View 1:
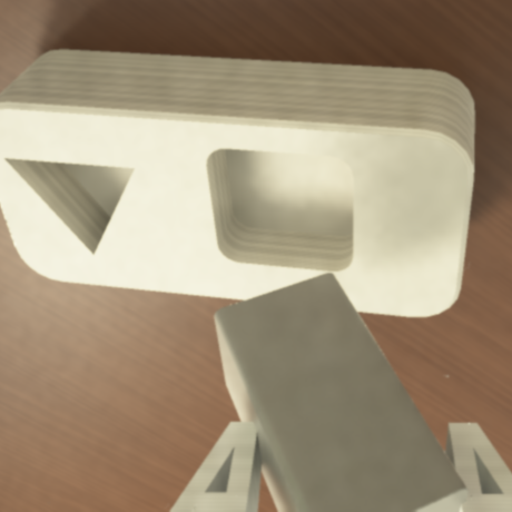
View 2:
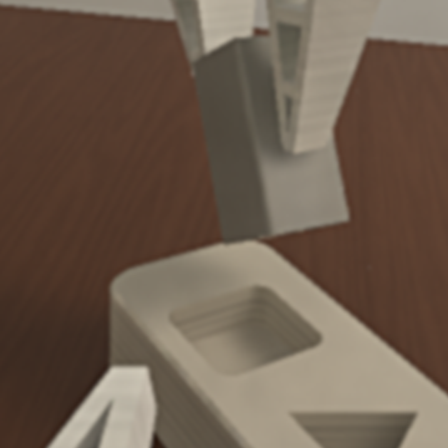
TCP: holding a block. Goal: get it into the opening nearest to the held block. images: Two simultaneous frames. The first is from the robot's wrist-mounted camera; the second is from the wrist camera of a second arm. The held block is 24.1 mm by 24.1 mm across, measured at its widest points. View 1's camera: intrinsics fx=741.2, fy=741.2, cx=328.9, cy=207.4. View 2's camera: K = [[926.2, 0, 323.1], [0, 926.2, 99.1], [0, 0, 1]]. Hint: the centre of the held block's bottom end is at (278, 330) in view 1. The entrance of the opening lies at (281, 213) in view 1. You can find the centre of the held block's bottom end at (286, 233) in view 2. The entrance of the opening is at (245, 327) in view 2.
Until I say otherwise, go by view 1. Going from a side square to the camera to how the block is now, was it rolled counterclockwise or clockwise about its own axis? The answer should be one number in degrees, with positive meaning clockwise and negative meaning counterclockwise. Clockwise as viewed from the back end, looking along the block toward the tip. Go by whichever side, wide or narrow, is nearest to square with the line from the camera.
+14
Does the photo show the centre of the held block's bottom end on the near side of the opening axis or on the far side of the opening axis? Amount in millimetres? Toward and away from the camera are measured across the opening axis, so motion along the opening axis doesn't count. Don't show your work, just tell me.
far side, 11.0 mm
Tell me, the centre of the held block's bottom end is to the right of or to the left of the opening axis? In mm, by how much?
right, 6.8 mm
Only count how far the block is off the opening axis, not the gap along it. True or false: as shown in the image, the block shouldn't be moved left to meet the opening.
False
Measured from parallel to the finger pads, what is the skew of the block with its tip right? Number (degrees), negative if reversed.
-25
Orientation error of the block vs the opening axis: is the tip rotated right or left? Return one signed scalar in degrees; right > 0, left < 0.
-33
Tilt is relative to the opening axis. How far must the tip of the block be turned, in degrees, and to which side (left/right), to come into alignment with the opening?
33 degrees, right
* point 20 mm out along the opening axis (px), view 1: (259, 277)
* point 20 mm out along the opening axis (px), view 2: (250, 256)
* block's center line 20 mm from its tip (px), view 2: (271, 155)
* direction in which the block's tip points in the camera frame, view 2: [0.19, 0.97, -0.15]
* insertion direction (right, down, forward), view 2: [-0.09, 0.93, 0.36]
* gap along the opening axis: 21.4 mm
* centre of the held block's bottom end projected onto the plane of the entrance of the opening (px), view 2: (279, 306)
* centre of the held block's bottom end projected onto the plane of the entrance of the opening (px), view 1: (299, 259)
